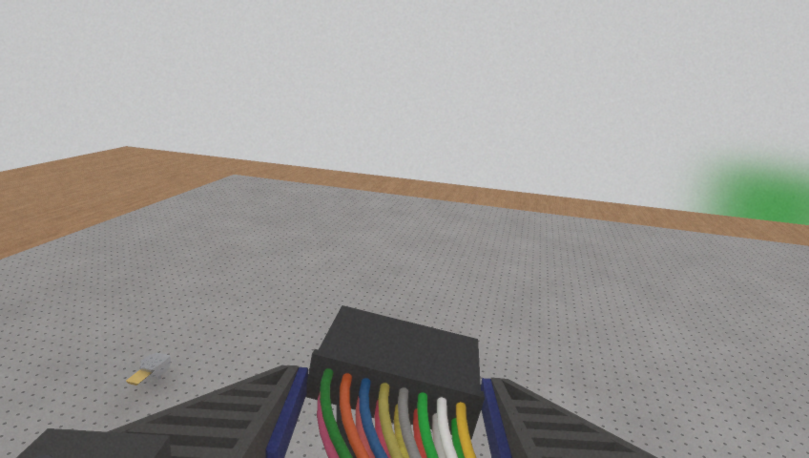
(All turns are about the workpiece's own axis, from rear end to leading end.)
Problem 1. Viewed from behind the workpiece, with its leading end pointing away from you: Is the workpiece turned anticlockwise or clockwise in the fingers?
clockwise
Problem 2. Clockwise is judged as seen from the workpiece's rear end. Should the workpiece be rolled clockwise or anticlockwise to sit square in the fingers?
anticlockwise
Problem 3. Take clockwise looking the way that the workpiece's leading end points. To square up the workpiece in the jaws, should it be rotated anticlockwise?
yes
